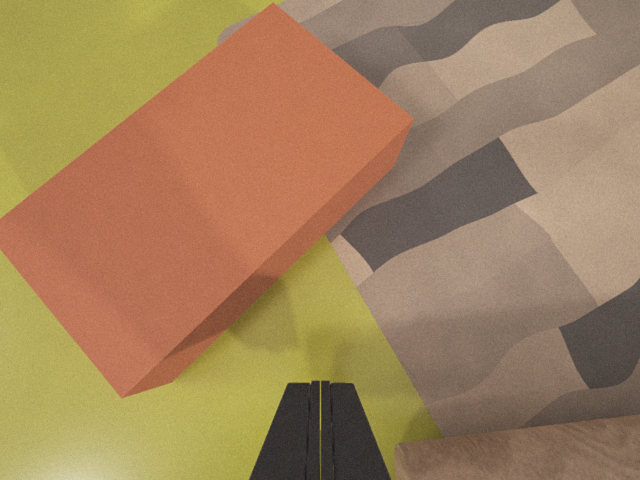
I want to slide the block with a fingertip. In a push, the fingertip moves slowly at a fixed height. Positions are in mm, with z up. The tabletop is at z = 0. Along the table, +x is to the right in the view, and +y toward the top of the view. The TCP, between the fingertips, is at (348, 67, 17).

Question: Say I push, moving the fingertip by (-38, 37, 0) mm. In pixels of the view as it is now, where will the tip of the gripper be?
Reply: (193, 274)

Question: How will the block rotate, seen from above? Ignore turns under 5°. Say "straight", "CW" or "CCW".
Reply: CW
